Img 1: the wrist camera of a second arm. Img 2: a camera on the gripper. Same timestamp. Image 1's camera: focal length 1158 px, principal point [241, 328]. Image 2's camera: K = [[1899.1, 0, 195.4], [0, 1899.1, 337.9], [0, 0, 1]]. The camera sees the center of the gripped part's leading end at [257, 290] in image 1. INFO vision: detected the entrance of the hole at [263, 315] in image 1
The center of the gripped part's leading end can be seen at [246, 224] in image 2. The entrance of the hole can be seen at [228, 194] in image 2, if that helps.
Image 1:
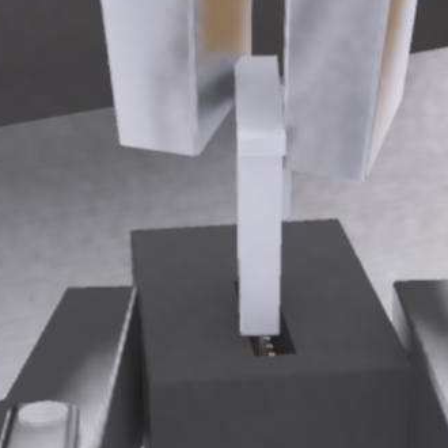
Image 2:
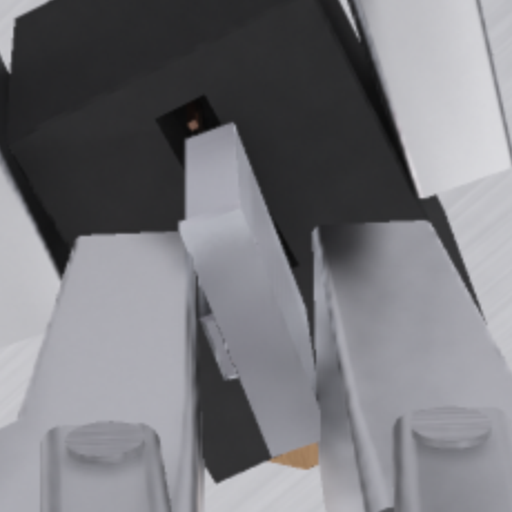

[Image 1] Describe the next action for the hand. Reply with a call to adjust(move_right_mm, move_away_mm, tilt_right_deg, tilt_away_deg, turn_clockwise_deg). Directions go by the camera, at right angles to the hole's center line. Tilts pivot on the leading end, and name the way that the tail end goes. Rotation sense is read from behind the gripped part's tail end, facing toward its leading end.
adjust(0.8, -2.3, 0, 8, -6)
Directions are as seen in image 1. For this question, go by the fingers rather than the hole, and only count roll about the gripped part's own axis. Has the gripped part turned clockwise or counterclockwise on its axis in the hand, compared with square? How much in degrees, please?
counterclockwise, 18 degrees
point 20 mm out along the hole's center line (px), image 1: [264, 164]
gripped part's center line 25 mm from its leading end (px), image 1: [258, 108]
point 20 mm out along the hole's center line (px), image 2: [244, 299]
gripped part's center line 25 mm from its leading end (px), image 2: [256, 328]
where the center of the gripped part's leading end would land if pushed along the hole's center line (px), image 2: [244, 212]
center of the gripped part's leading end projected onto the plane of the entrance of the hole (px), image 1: [256, 306]
